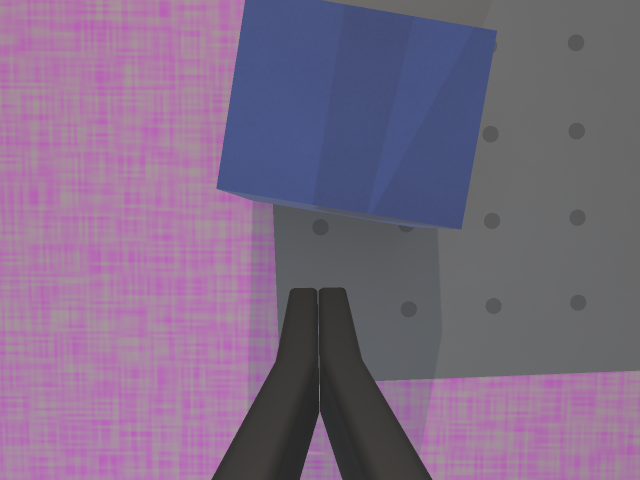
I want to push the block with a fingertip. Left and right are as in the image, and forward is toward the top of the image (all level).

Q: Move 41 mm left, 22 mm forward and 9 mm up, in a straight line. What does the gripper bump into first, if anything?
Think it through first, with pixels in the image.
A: Path of the gripper's tip: (318, 317) to (169, 244)
Height above the table: 39 mm to 47 mm
Nothing is in the way.
Answer: Nothing
